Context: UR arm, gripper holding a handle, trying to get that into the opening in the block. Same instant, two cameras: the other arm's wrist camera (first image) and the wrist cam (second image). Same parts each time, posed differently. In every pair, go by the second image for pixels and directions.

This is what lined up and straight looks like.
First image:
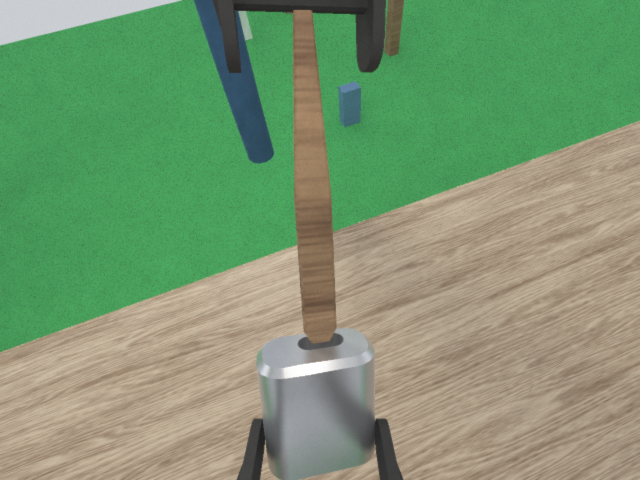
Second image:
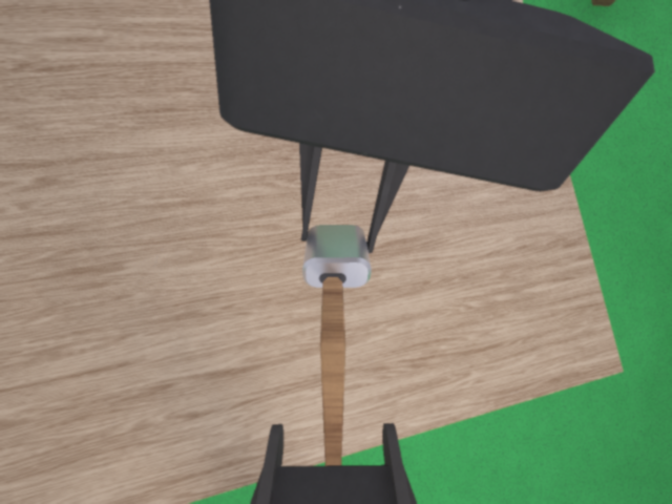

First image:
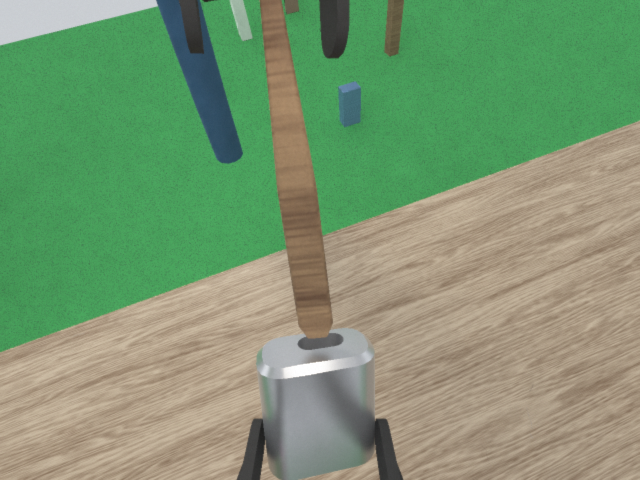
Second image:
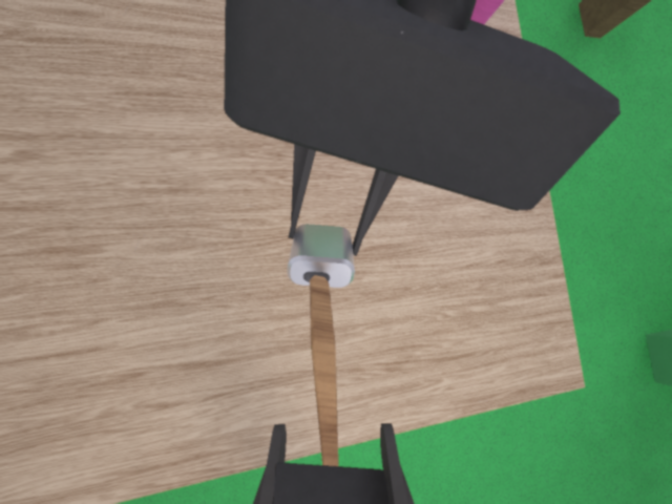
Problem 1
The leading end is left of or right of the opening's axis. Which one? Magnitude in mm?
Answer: Right, 1.3 mm

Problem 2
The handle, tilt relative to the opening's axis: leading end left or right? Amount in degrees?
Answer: Left, 4°

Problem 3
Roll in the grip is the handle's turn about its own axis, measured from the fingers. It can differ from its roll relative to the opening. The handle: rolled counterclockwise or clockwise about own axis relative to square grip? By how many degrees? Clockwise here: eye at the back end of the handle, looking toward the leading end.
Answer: Clockwise, 18°

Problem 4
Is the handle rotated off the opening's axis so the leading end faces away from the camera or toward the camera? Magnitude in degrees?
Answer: 0°

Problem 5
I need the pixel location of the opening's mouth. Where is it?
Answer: (316, 277)

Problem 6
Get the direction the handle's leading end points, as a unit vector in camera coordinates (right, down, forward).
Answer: [-0.08, -0.54, 0.84]

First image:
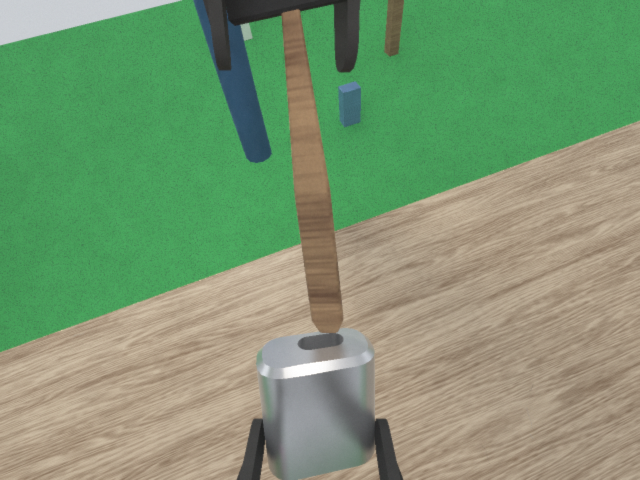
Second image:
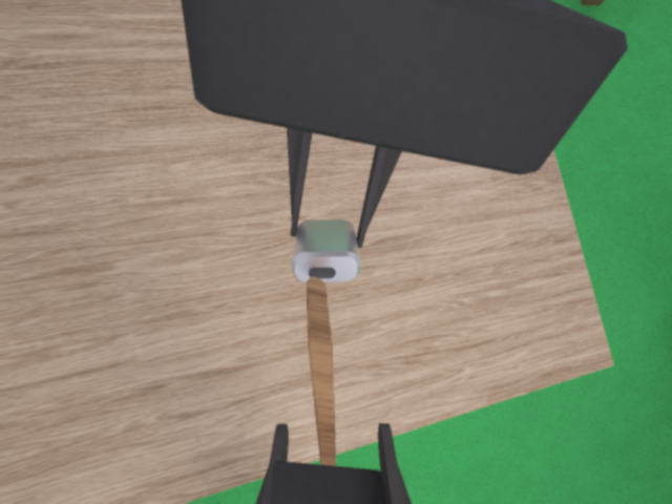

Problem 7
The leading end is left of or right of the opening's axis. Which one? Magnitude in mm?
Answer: Left, 3.0 mm

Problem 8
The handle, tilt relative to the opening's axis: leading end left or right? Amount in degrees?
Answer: Left, 4°

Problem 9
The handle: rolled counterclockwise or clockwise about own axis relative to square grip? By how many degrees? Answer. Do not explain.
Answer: Clockwise, 21°

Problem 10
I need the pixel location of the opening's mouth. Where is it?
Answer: (322, 273)

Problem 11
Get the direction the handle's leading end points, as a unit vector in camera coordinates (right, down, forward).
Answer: [-0.09, -0.53, 0.85]

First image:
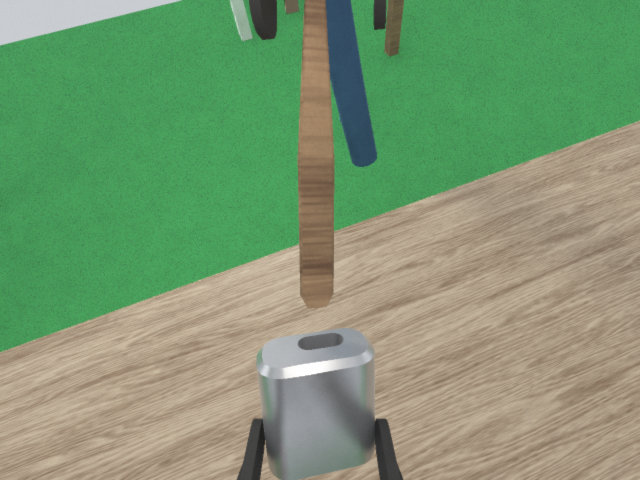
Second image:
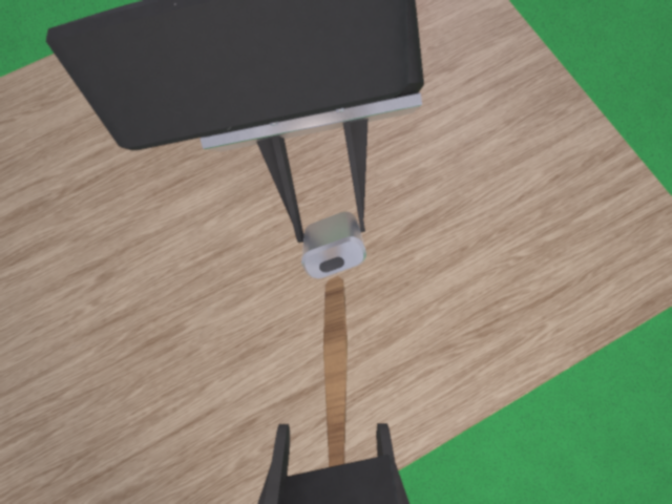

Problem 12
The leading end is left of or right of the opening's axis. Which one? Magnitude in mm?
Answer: Right, 0.8 mm

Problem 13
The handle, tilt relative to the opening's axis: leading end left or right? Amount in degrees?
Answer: Right, 2°

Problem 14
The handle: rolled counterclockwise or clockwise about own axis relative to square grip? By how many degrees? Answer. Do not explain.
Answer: Counterclockwise, 22°

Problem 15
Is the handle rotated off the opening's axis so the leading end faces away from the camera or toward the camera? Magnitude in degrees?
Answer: Toward, 3°

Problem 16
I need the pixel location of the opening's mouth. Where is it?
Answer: (331, 264)

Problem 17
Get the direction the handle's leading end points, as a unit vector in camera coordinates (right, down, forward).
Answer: [-0.01, -0.53, 0.85]

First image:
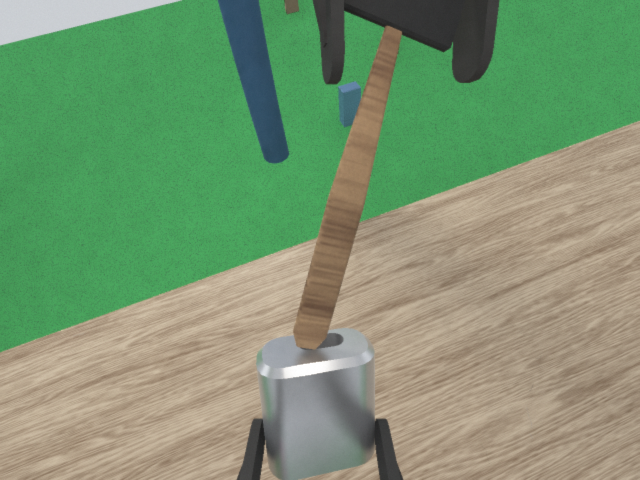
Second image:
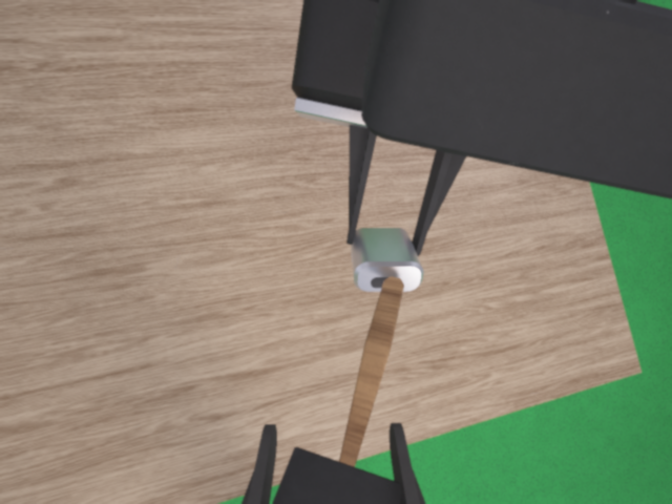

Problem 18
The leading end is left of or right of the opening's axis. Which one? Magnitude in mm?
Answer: Right, 5.4 mm

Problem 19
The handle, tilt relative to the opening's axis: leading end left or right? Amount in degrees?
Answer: Right, 18°

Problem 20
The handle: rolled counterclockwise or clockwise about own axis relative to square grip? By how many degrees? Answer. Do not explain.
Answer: 0°

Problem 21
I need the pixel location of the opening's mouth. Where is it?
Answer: (384, 282)

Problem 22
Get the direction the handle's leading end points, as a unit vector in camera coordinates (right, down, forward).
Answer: [0.30, -0.53, 0.79]
